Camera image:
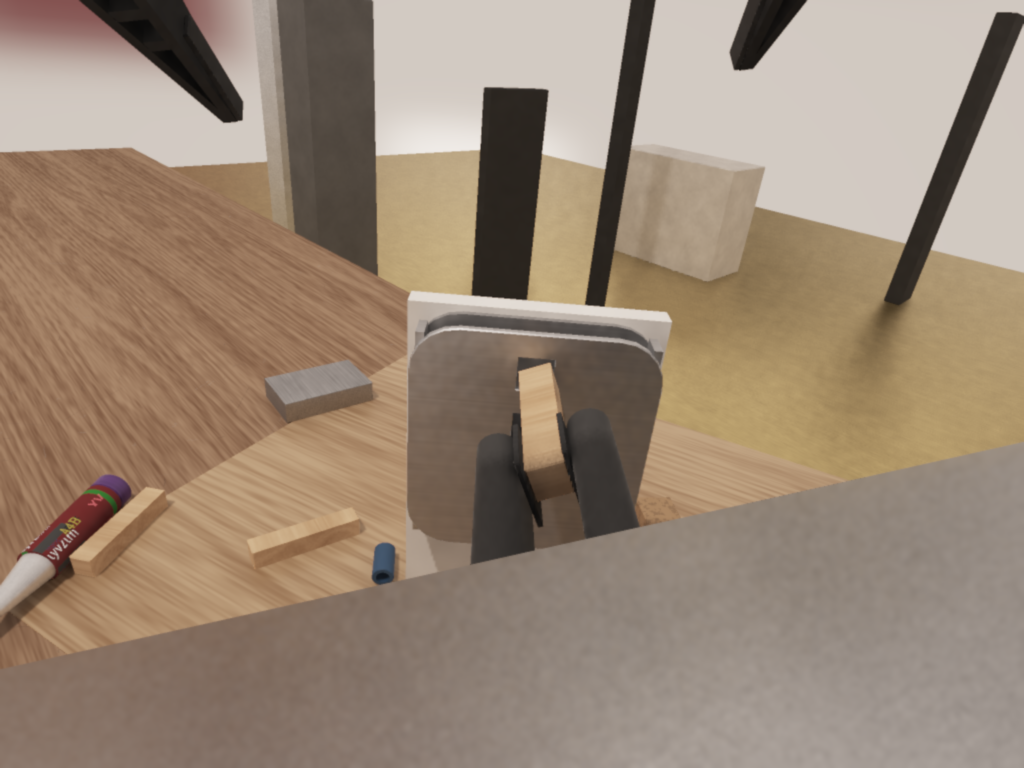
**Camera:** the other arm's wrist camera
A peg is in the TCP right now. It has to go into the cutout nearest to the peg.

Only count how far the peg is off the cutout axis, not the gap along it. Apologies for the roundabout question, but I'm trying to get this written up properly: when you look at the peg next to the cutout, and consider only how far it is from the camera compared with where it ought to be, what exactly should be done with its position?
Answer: Move it closer to the camera
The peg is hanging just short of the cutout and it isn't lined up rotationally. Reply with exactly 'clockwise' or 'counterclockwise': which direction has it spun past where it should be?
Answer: counterclockwise
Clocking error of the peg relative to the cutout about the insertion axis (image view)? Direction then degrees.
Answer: CCW 22 deg
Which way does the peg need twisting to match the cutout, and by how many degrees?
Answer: Clockwise, 22°
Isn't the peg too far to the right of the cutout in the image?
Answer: Yes
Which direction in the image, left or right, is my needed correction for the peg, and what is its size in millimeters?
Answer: Left, 1.1 mm
